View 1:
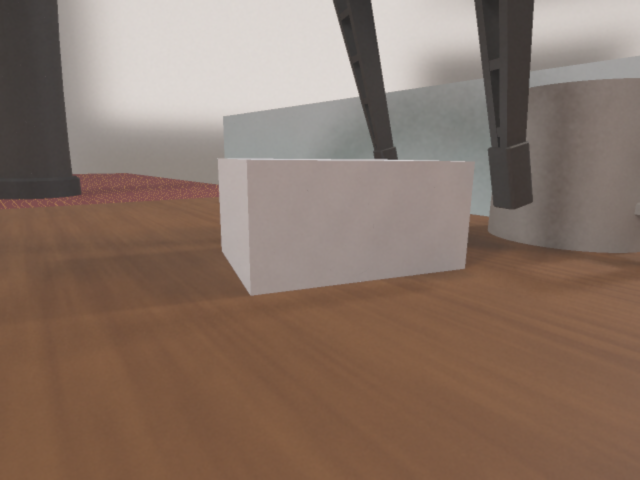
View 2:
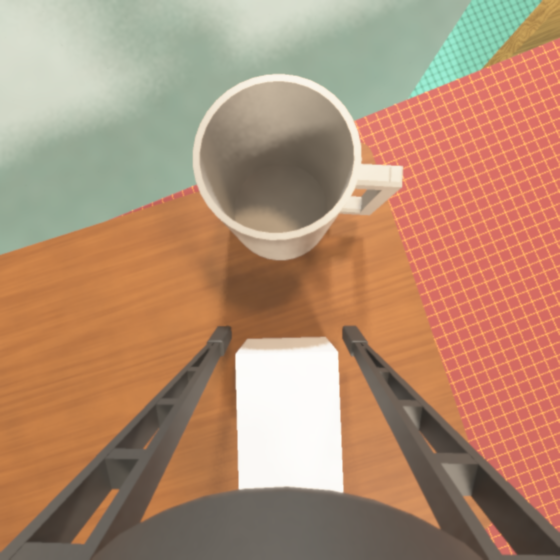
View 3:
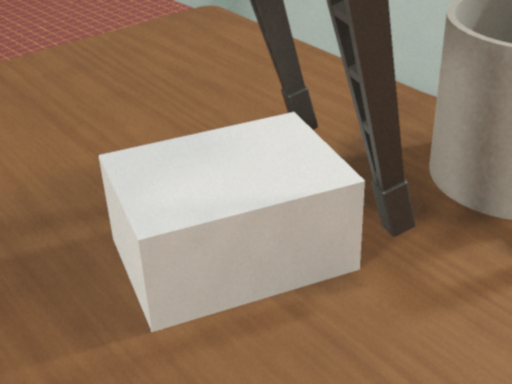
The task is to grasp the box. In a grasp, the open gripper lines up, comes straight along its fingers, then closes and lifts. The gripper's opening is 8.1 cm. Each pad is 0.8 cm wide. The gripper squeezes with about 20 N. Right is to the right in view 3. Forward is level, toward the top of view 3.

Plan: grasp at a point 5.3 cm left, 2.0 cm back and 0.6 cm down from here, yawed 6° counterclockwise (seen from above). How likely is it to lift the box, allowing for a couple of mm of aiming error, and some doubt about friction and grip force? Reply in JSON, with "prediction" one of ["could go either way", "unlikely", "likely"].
{"prediction": "likely"}
